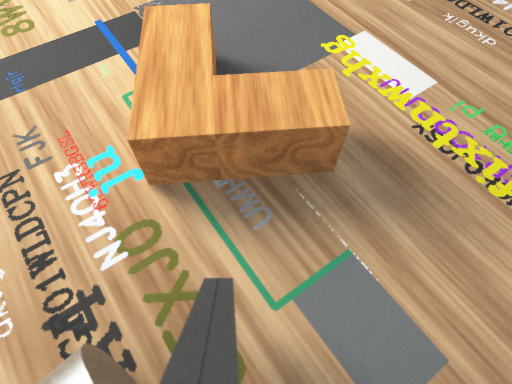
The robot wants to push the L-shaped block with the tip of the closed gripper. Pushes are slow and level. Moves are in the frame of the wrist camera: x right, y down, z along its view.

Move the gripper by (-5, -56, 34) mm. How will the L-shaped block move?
It slides along with almost no turn.

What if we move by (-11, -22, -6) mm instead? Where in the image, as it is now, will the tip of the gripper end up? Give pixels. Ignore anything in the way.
(179, 213)

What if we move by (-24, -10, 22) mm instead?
(159, 243)
